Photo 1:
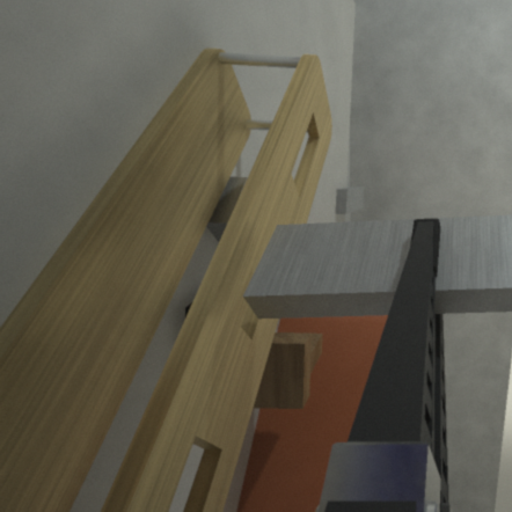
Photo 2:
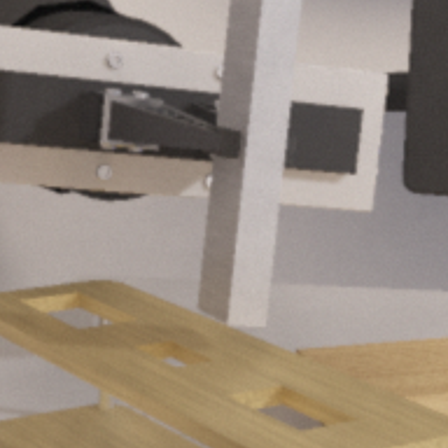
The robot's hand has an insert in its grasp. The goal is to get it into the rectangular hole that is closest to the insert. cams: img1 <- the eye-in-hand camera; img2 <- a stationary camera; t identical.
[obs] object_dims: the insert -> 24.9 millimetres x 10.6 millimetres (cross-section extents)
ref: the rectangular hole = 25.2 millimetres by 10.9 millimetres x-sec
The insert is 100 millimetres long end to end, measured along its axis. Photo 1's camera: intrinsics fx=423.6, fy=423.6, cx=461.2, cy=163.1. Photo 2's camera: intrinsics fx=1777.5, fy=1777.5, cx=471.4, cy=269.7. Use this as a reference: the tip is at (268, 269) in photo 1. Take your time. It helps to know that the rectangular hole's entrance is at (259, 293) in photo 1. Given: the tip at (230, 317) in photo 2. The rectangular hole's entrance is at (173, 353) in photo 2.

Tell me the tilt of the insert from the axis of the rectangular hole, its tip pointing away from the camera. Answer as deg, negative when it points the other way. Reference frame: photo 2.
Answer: -4

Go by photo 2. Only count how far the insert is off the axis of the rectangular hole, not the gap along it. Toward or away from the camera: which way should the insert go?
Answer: Toward the camera

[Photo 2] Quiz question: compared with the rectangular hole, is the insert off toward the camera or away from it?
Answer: Away from it

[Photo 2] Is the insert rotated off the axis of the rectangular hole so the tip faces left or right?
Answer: Left

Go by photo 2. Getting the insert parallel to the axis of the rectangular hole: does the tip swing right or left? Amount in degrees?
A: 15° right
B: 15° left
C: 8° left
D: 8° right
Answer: D

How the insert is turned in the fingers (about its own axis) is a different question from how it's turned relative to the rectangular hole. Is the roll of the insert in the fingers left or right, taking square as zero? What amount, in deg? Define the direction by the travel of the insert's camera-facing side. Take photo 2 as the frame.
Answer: 0°

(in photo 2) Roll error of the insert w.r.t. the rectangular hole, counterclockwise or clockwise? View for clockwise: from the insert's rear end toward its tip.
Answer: Clockwise

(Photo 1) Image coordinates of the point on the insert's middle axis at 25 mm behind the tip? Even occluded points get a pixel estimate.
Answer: (353, 266)

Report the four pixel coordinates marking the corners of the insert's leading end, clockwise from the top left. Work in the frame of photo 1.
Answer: (277, 224), (288, 247), (258, 318), (242, 296)

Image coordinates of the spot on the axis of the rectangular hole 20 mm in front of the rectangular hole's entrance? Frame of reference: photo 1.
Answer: (323, 295)

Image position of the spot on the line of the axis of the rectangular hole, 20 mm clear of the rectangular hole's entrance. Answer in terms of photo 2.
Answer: (171, 279)

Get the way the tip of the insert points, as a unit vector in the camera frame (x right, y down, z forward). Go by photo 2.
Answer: [-0.12, 0.99, 0.11]

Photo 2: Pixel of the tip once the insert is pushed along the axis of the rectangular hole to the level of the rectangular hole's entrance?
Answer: (231, 343)

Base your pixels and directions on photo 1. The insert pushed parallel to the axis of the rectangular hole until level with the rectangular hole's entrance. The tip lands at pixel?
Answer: (242, 268)

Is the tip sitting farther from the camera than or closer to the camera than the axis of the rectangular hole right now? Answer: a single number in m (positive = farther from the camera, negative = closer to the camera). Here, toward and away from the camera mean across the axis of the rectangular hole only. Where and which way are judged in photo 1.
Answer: -0.0158

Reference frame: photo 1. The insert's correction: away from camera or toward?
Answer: Away from the camera.
